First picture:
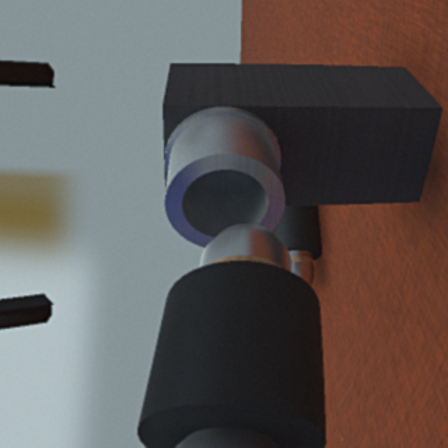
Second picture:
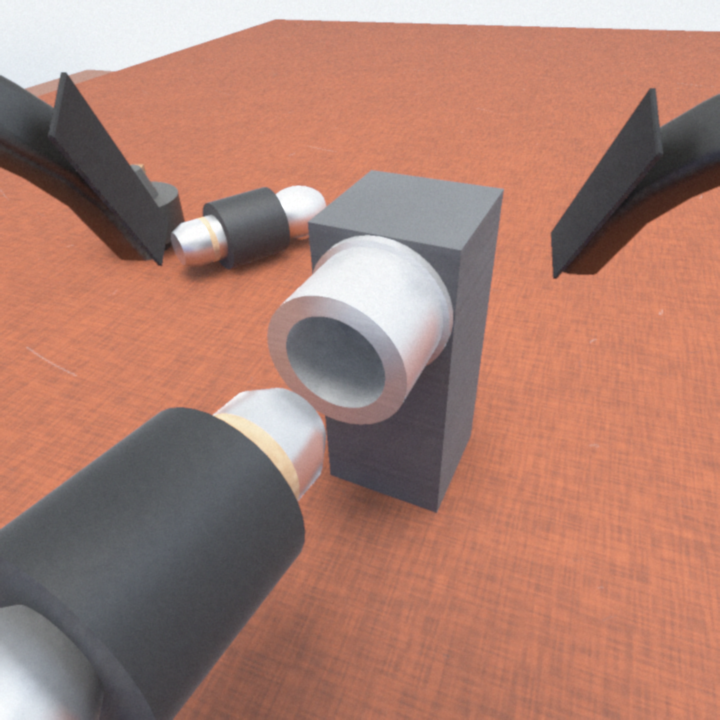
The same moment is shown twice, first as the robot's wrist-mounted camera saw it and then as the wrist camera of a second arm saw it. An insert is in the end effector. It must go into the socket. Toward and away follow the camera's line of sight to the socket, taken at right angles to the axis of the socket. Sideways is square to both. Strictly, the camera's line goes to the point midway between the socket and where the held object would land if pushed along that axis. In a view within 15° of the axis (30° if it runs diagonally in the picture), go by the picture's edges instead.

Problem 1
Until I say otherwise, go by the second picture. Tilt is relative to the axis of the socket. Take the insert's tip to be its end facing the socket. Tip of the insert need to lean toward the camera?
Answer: Yes
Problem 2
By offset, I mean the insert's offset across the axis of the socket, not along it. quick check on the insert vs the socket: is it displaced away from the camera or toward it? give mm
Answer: away from the camera, 7 mm
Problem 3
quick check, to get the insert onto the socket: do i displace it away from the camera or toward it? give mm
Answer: toward the camera, 7 mm
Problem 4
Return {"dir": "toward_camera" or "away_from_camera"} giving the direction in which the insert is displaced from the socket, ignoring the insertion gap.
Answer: {"dir": "away_from_camera"}
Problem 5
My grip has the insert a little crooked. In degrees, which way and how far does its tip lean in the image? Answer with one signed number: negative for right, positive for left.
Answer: -6°
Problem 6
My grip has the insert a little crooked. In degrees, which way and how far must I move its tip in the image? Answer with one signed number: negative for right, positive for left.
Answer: 6°
